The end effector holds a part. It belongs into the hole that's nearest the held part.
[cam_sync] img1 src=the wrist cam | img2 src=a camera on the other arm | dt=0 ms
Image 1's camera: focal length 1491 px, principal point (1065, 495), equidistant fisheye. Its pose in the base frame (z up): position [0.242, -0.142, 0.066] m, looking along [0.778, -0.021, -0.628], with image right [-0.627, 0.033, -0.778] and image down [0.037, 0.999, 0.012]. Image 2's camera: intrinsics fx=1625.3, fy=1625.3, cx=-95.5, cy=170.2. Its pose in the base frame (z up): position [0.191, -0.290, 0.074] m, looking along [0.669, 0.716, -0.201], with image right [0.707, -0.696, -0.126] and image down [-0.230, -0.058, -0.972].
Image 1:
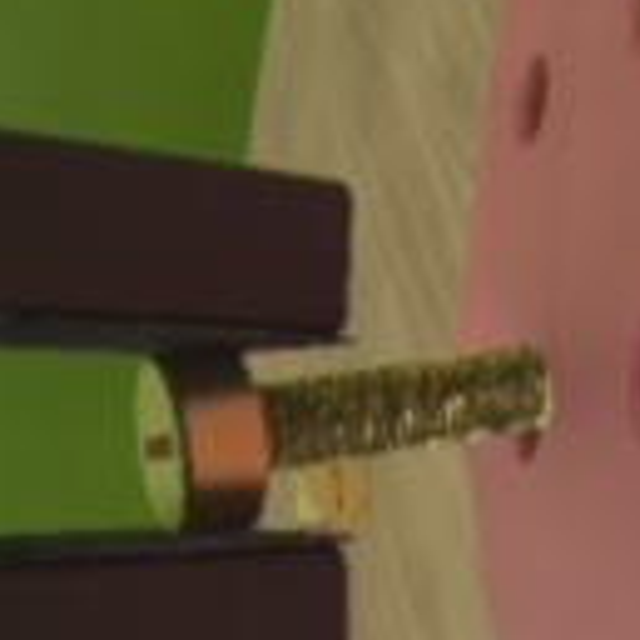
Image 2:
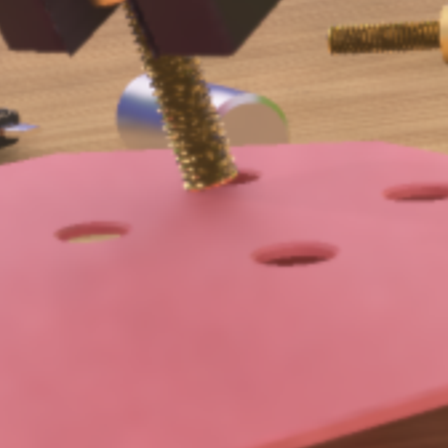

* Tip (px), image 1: (534, 385)
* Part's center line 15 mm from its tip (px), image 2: (177, 82)
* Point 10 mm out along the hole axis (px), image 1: (425, 409)
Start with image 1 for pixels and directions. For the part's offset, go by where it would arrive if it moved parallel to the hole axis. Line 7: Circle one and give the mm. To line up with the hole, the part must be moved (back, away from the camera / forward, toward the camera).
Back, away from the camera, 5.7 mm
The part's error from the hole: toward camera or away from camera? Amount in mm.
Toward camera, 5.7 mm.
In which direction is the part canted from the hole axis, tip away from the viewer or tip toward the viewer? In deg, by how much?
Away, 10 deg
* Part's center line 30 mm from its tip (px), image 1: (228, 435)
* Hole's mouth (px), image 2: (226, 177)
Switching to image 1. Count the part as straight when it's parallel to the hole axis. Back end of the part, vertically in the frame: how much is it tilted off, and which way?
9°, down
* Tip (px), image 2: (212, 181)
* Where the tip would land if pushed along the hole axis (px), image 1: (544, 385)
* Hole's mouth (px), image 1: (525, 410)
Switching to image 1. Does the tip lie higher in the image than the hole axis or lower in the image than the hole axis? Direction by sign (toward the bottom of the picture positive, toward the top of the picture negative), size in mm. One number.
-2.3
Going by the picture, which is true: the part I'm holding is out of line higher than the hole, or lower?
higher
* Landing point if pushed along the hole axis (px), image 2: (212, 188)
